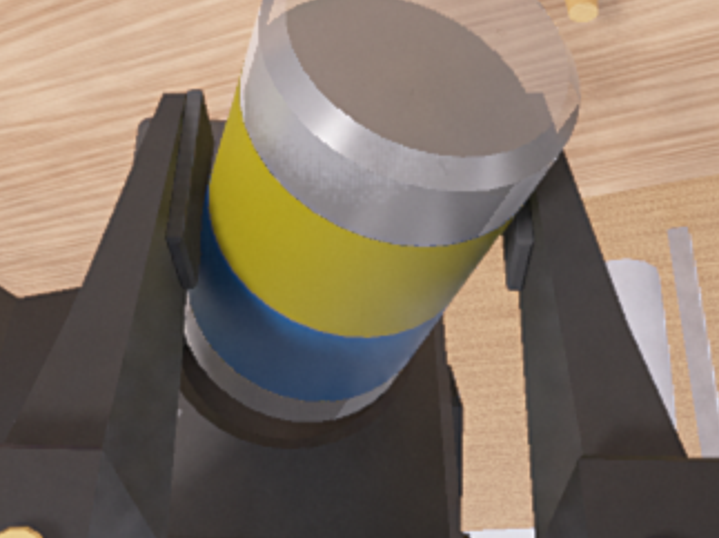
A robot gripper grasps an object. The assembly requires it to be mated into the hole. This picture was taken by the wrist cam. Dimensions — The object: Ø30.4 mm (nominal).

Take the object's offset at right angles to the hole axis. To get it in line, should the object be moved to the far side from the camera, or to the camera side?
To the far side from the camera, 3.2 mm.
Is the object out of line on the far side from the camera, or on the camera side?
On the camera side, 3.2 mm.
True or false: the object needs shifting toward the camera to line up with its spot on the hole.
False
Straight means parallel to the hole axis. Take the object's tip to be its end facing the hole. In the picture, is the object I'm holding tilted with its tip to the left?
Yes
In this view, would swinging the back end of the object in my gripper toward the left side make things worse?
No
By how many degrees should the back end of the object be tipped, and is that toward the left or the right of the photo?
9°, toward the left.
